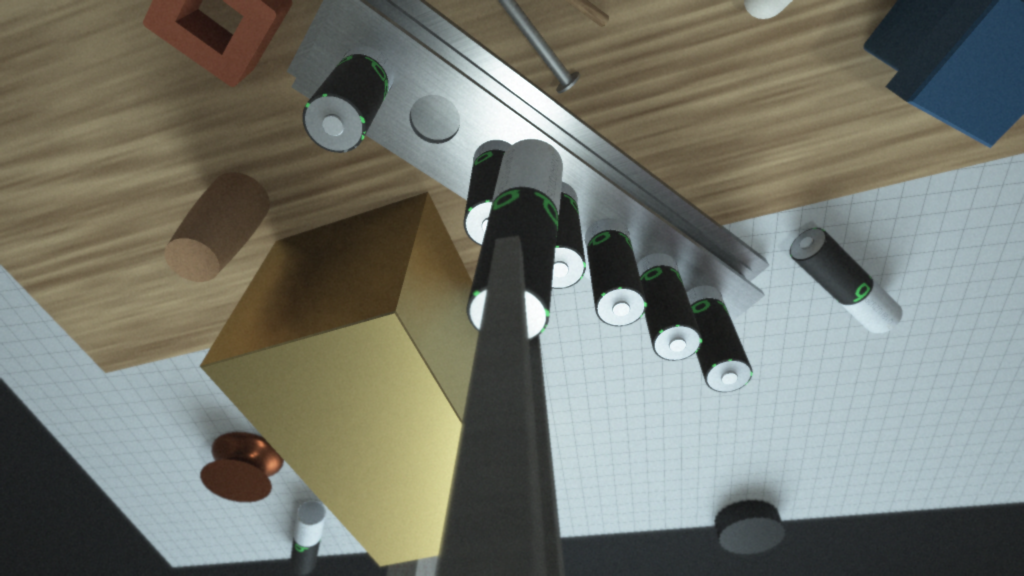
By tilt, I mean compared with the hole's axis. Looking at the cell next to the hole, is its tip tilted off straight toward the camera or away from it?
Its tip is tilted off toward the camera.
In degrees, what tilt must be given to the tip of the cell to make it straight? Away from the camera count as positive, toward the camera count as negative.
+5°
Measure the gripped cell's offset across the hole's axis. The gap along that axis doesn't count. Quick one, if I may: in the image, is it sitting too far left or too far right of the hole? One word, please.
right
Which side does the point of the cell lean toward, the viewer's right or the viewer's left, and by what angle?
The viewer's right, 4°
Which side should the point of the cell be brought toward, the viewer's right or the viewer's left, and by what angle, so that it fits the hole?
The viewer's left, 4°
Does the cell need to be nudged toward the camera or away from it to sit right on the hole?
Away from it
